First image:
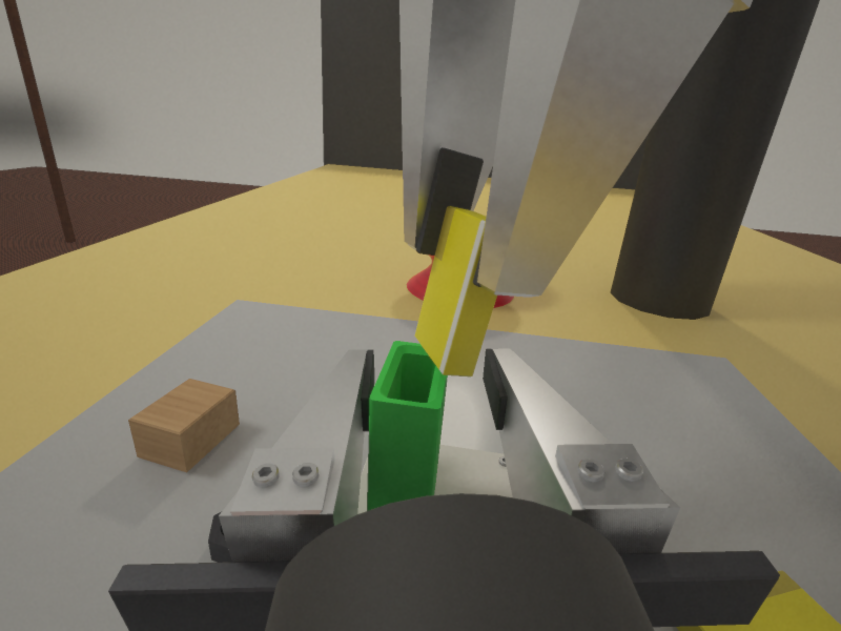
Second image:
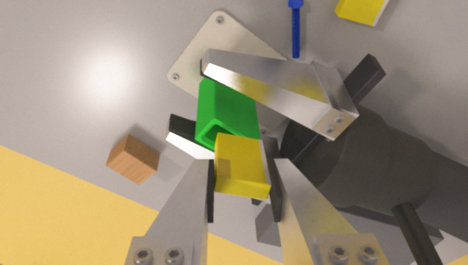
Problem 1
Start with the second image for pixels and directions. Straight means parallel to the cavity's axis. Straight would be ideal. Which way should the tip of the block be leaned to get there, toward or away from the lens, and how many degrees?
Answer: Toward the lens, 11.1°

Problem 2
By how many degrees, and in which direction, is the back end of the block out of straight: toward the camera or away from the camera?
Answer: 11.1°, toward the camera

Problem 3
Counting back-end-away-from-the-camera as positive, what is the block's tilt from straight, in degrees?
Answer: -11.1 degrees

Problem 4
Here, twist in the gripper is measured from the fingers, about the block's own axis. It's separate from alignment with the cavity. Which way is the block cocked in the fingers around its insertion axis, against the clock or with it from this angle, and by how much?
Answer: With the clock, 11.5°

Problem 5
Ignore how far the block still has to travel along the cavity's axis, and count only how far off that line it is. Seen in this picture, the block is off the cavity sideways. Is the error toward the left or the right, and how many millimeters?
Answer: Toward the right, 5 mm

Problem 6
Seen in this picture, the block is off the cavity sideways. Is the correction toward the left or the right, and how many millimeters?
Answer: Toward the left, 5 mm

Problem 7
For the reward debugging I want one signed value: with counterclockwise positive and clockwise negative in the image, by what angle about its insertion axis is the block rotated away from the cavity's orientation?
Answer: 25.8°

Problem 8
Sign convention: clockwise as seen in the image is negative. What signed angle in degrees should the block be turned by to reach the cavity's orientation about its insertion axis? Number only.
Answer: -25.8

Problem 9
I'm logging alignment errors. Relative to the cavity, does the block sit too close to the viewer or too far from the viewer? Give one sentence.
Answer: It sits too close to the viewer.

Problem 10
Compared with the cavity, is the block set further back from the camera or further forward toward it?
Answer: Further forward
